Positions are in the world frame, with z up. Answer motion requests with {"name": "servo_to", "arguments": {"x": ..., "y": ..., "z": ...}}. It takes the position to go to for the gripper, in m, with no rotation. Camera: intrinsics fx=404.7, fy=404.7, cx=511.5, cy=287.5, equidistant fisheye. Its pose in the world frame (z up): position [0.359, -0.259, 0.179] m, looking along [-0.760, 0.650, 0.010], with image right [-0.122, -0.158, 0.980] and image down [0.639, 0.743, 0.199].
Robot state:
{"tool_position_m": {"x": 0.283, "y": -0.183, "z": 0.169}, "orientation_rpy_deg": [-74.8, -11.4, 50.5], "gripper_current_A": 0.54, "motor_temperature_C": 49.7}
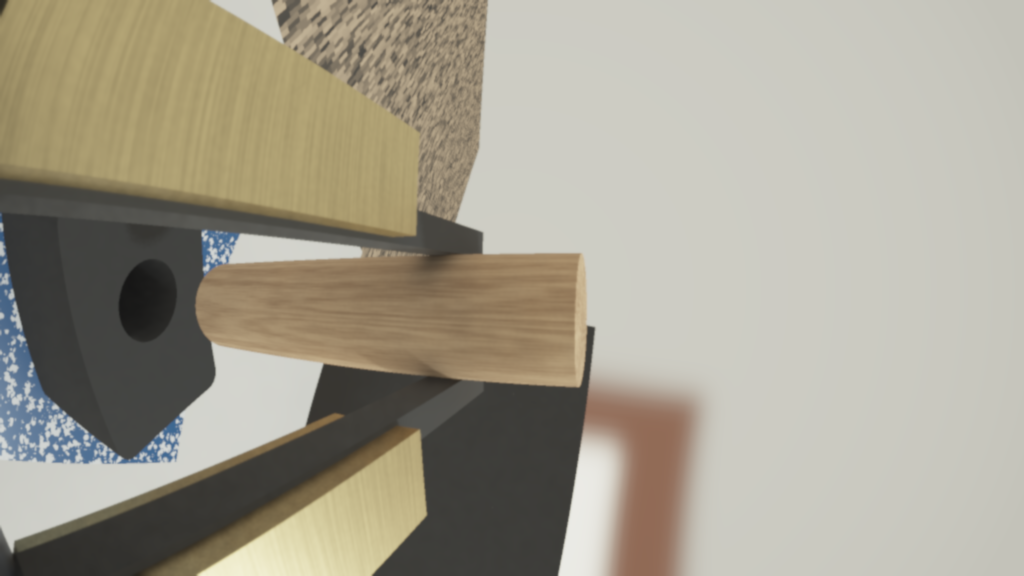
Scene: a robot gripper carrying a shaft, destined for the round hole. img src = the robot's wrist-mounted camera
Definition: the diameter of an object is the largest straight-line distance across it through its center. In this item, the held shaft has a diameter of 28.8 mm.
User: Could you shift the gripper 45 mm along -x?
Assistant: {"name": "servo_to", "arguments": {"x": 0.238, "y": -0.183, "z": 0.169}}
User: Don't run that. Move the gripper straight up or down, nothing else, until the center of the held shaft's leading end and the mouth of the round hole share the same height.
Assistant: {"name": "servo_to", "arguments": {"x": 0.283, "y": -0.183, "z": 0.121}}
